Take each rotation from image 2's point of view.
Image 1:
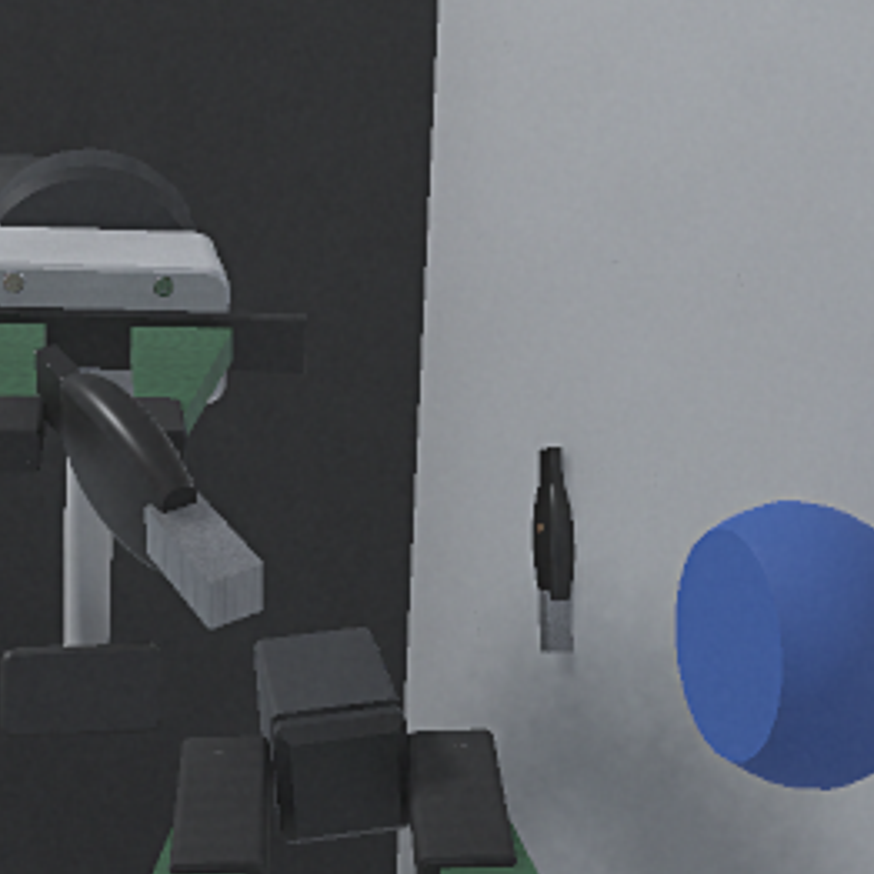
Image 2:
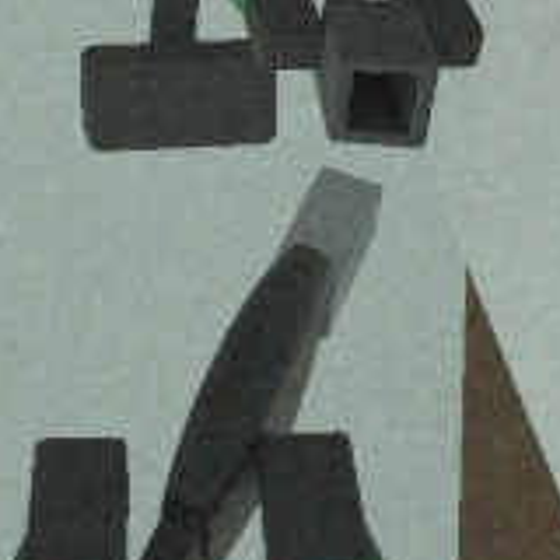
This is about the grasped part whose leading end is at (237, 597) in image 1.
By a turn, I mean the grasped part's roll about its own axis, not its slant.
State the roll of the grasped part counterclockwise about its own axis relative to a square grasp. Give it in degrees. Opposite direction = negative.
-4

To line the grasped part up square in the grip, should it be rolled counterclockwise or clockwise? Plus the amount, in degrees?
Counterclockwise, 4°
